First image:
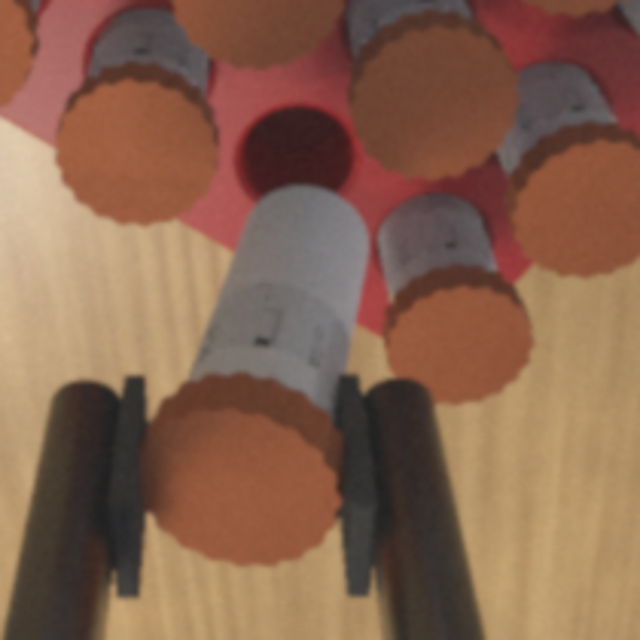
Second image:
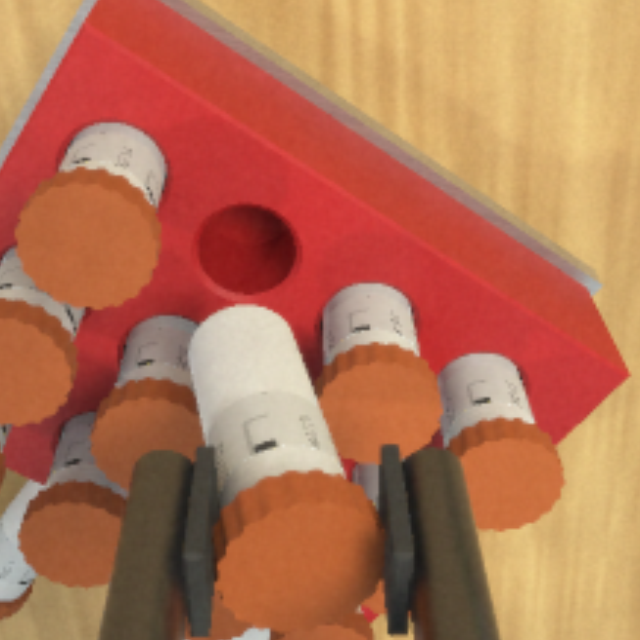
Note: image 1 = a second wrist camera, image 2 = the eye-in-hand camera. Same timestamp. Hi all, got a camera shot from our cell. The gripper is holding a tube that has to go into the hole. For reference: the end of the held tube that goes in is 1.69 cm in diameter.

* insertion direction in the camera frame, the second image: [-0.01, -0.54, 0.84]

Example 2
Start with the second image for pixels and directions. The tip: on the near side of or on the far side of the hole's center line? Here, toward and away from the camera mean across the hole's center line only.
far side

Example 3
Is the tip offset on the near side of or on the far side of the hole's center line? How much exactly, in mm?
far side, 2.6 mm
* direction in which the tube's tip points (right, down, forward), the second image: [-0.20, -0.54, 0.82]
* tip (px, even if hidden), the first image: [306, 238]
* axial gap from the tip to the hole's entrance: 27.3 mm
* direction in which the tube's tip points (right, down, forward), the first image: [0.19, -0.53, 0.83]
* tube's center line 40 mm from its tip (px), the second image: [288, 515]
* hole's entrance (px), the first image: [297, 160]

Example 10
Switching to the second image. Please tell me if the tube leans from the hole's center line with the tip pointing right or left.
left

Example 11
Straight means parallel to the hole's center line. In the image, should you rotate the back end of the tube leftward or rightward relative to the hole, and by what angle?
Leftward, 11°
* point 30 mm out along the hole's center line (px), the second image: [239, 343]
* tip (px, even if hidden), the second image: [241, 348]
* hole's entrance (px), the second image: [246, 254]
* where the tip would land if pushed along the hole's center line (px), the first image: [298, 145]
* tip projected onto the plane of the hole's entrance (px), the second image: [247, 267]

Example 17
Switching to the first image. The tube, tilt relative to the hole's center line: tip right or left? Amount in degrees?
right, 11 degrees

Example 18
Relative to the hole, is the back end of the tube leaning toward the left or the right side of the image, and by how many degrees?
Toward the left side, 11 degrees
